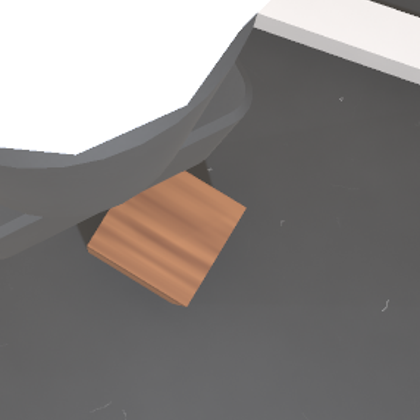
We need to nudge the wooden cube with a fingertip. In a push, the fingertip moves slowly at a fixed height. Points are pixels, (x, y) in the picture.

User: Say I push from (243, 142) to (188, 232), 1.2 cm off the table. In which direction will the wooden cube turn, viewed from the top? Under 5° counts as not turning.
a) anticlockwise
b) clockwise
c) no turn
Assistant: b
